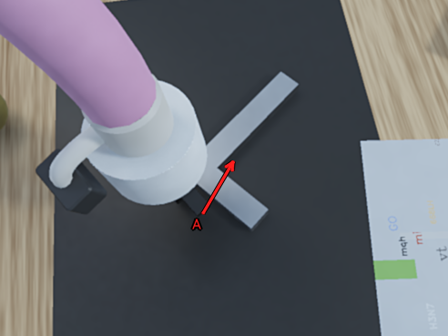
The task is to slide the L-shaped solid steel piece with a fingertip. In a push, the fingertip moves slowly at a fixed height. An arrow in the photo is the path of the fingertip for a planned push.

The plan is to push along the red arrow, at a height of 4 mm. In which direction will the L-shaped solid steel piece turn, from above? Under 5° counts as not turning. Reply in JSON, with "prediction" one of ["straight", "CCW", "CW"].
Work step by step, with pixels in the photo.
The push goes from (203, 213) to (232, 162).
In the photo, it goes mostly up.
The center of mass is at (240, 149).
The push's line passes through the center of mass.
Pushing up, through the center of mass, slides it with almost no turn.
Answer: {"prediction": "straight"}
